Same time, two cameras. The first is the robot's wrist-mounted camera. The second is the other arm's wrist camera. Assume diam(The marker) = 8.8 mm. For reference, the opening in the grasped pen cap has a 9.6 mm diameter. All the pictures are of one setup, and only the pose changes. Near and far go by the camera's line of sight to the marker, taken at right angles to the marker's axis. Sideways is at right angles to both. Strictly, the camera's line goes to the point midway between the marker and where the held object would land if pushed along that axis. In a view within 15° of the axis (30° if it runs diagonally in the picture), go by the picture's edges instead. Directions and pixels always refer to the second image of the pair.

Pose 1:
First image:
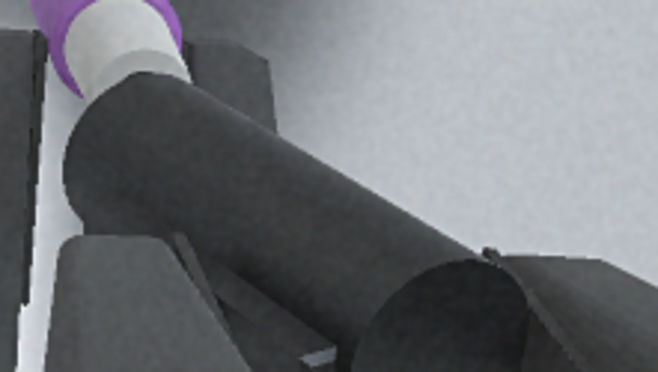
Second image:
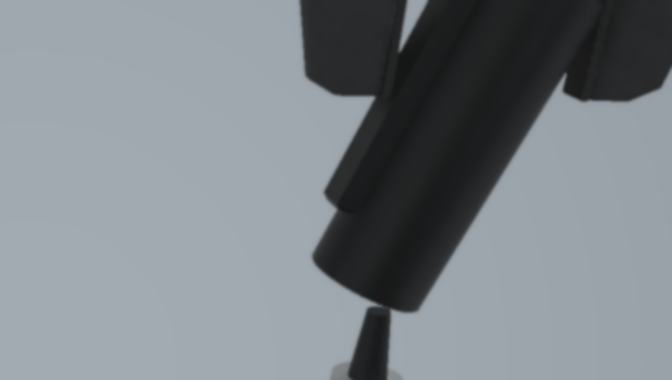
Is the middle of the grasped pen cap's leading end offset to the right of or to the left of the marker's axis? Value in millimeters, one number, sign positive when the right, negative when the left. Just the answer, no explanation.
-2.1

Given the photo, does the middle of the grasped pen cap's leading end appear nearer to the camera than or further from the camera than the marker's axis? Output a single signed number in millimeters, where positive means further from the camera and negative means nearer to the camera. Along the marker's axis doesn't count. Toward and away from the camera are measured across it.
-1.0

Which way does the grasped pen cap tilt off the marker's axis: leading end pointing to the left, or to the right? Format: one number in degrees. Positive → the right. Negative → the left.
-20

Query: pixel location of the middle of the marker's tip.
(379, 310)

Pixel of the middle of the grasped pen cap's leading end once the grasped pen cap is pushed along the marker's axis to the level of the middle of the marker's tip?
(358, 311)

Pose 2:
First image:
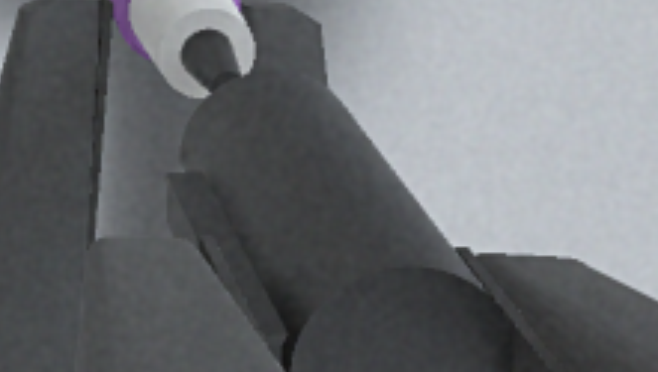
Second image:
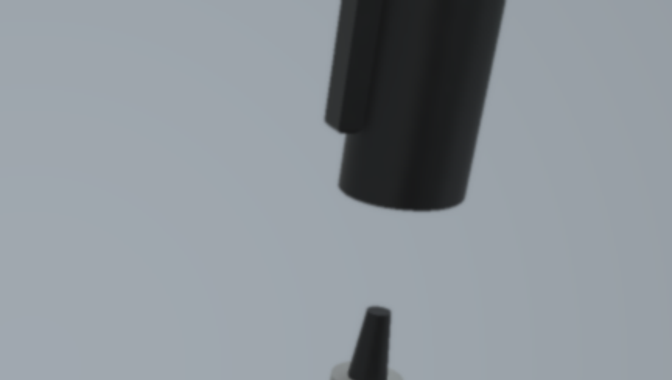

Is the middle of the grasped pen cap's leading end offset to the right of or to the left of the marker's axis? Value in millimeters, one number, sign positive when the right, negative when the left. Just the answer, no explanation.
0.0

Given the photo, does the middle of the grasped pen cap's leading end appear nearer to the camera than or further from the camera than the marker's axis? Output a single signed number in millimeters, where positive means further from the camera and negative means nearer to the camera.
0.0

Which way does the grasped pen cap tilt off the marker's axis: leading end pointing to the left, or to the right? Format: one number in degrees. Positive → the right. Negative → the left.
0

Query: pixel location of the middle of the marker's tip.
(379, 310)

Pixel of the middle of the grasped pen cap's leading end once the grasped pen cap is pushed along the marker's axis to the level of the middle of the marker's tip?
(379, 310)
